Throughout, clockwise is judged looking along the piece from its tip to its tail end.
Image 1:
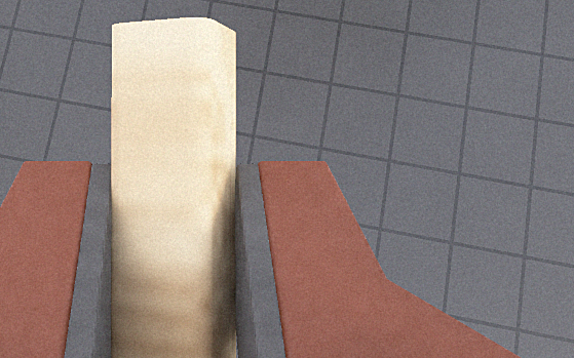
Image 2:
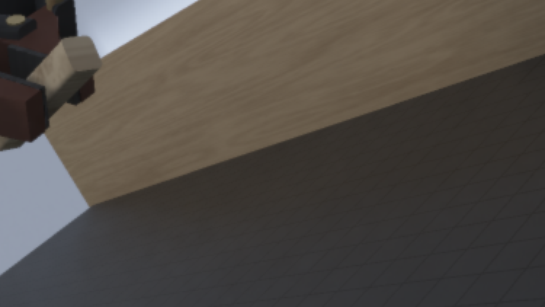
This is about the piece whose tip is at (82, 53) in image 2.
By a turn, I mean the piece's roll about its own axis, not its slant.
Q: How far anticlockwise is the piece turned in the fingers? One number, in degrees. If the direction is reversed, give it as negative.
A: -23
